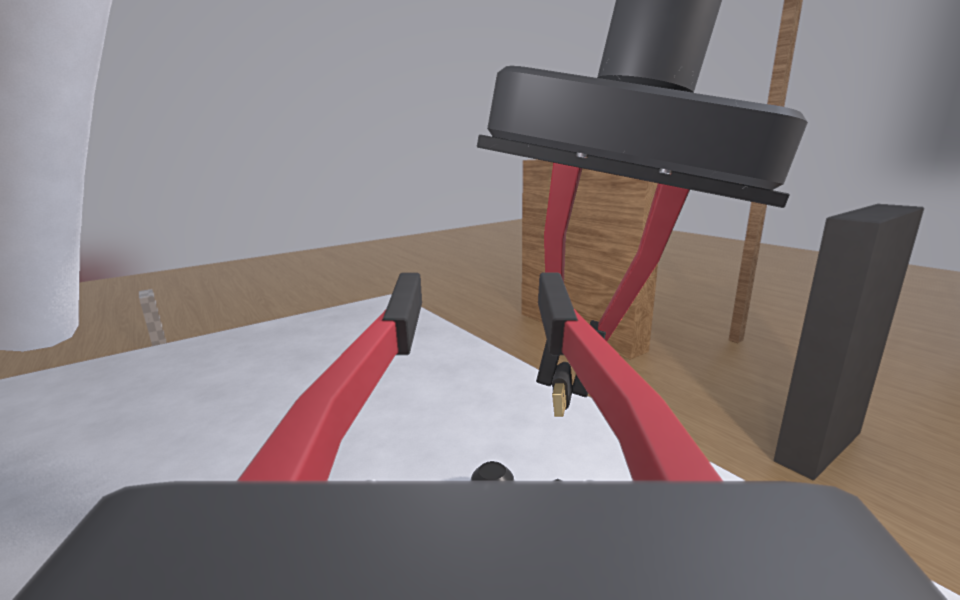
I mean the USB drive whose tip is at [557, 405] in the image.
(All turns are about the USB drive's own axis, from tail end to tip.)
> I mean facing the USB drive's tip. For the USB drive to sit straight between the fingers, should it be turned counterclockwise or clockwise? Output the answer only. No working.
Clockwise

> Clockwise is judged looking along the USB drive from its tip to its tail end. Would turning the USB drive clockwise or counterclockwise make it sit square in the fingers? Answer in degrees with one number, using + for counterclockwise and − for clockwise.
-19

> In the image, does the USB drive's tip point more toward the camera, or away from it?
Toward

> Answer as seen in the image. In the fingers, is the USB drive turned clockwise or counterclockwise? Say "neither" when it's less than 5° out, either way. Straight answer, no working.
Counterclockwise
